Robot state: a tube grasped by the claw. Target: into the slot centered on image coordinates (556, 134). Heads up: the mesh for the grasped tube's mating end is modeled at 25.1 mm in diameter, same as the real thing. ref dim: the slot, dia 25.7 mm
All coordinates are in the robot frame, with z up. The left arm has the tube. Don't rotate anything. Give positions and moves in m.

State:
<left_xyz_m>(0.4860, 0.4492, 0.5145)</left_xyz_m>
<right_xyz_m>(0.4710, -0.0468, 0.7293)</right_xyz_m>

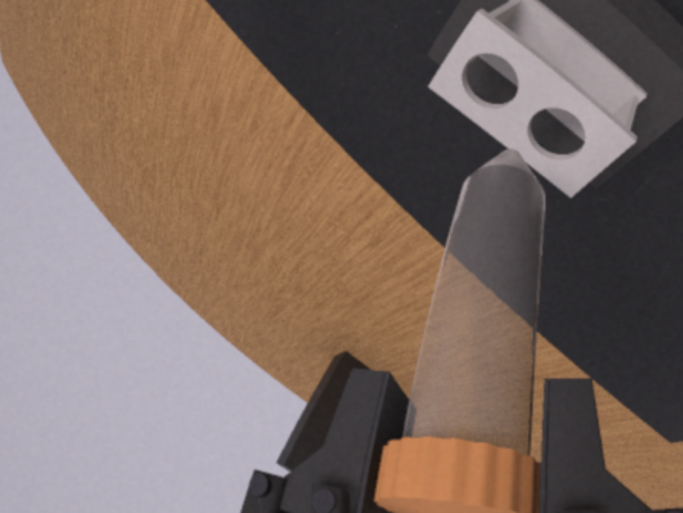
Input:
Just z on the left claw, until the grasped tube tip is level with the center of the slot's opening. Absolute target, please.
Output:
(0.4860, 0.4492, 0.4706)
